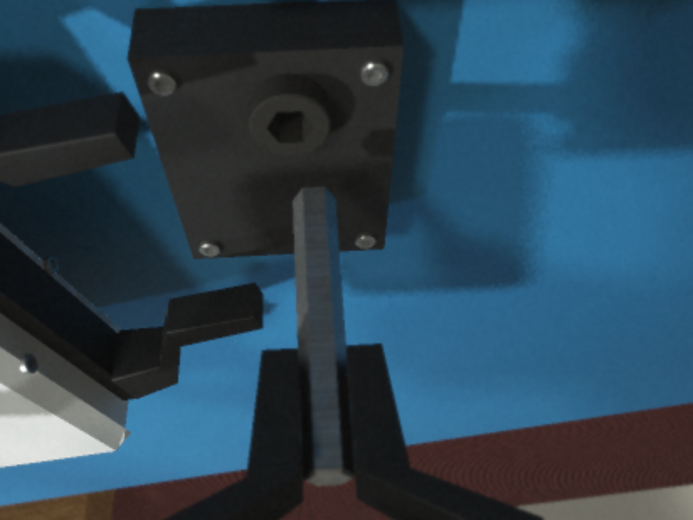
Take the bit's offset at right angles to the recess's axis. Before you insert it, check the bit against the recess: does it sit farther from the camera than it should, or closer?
Farther
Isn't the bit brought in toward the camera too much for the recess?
No
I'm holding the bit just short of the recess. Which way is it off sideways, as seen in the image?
Right.
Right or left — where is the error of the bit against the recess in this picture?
Right
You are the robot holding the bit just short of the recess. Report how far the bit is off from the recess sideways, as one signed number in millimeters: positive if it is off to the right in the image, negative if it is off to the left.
+4.3 mm
